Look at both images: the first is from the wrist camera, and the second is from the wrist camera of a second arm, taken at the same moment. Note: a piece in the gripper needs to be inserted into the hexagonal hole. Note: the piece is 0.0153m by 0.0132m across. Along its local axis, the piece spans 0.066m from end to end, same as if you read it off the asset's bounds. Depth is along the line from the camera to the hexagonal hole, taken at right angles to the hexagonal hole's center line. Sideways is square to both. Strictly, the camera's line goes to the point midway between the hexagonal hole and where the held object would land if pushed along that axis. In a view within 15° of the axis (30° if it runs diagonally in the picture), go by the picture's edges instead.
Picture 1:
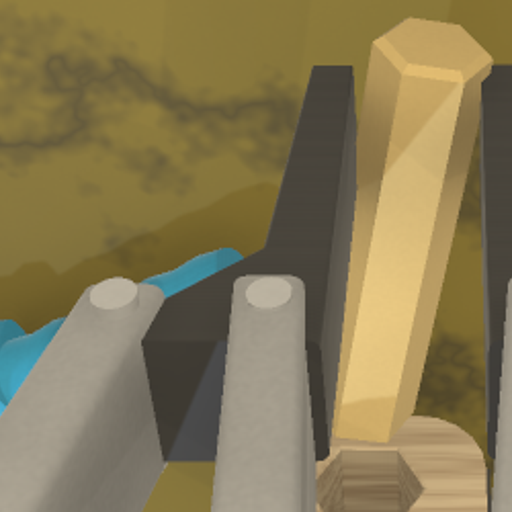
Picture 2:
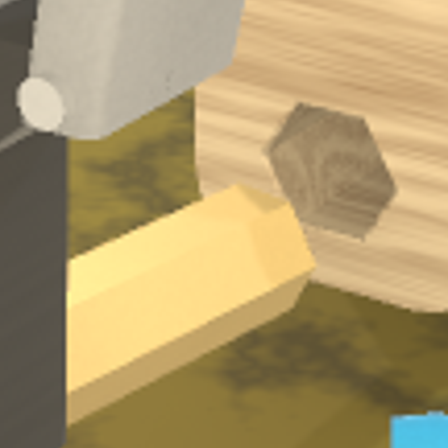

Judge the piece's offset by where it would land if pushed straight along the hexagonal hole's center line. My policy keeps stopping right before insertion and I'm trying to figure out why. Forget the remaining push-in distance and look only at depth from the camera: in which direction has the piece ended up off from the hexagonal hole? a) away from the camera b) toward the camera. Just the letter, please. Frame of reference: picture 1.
a
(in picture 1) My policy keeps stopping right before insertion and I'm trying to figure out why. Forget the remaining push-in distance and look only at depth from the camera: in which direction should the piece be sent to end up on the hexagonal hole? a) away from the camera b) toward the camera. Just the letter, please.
b
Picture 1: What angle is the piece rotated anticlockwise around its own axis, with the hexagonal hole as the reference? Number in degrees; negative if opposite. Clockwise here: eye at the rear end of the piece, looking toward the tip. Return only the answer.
+1
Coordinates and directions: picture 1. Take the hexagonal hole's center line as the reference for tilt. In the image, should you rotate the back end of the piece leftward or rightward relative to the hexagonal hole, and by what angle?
Leftward, 10°
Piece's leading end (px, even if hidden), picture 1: [362, 411]
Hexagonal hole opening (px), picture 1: [366, 486]
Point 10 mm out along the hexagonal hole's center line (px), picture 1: [364, 441]
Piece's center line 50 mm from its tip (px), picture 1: [414, 144]
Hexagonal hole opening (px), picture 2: [328, 172]
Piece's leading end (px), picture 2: [271, 242]
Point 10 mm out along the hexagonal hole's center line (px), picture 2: [280, 205]
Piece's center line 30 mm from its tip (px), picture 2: [72, 340]
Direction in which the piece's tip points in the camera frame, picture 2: [0.63, -0.31, 0.71]
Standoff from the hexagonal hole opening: 12.6 mm
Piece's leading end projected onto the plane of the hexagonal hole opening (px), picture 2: [331, 201]
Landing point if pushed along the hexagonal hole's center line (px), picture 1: [364, 468]
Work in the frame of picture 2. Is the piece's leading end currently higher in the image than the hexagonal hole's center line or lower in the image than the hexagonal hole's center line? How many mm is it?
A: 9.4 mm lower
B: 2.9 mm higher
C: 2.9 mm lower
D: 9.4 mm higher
C
